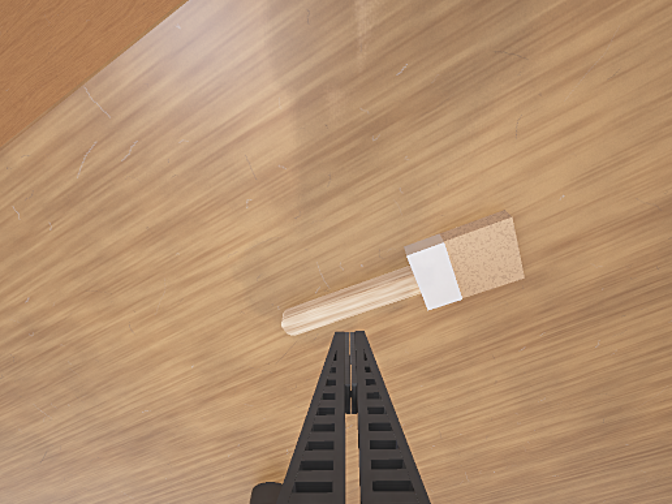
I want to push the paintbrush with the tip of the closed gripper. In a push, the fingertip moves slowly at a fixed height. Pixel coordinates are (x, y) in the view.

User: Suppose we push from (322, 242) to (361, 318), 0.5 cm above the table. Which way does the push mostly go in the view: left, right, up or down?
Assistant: down

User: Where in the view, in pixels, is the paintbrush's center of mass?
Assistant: (418, 278)

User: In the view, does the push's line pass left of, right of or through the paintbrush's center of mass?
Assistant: Left of it

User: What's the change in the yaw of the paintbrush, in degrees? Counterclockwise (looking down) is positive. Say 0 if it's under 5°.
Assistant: 24
